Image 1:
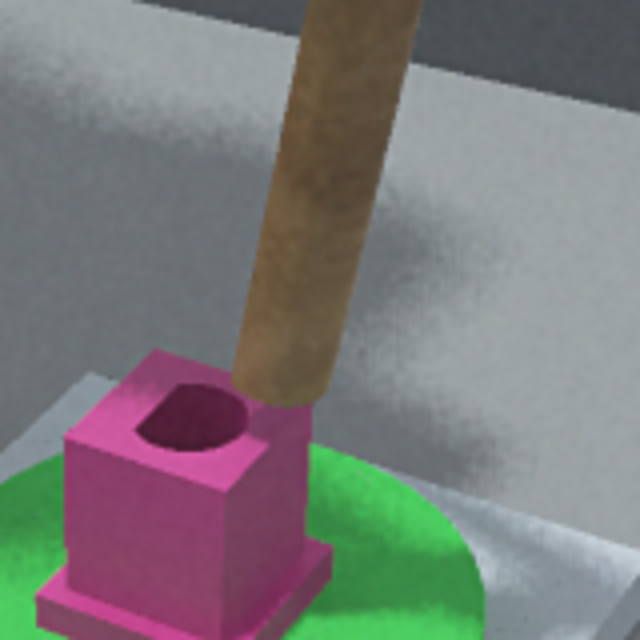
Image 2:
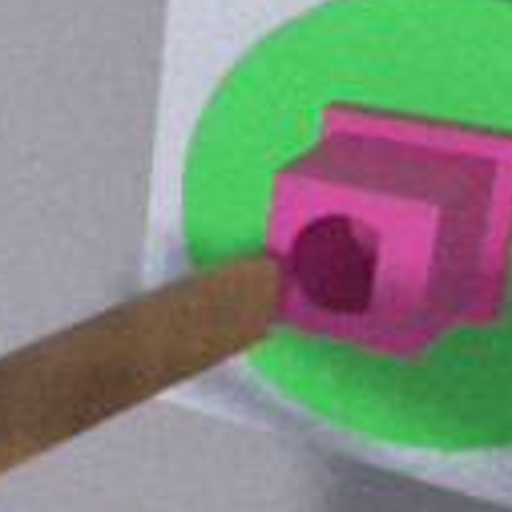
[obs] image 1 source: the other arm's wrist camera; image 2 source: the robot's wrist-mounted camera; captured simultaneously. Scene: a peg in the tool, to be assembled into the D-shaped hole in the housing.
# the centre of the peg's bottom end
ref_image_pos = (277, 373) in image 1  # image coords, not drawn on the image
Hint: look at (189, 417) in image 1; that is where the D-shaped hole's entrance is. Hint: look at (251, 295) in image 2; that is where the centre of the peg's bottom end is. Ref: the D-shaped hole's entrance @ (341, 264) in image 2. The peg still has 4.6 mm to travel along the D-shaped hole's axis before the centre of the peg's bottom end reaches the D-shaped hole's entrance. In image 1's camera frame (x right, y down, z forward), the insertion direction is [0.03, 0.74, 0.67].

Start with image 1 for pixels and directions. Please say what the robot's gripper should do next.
Tilt the peg's back end 8° left and 4° away from the camera, pivoting on its leading end. Move the peg 0.007 m left. Then slide it straight in.
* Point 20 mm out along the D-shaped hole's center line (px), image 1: (193, 208)
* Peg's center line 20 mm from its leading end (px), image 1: (322, 171)
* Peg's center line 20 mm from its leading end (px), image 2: (125, 354)
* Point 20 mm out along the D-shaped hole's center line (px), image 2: (252, 334)
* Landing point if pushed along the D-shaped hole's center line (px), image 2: (271, 280)
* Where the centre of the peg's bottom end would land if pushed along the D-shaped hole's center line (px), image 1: (275, 419)

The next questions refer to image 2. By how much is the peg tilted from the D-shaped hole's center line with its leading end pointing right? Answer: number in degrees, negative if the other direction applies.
9

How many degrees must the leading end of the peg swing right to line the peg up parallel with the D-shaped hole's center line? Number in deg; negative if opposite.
-9
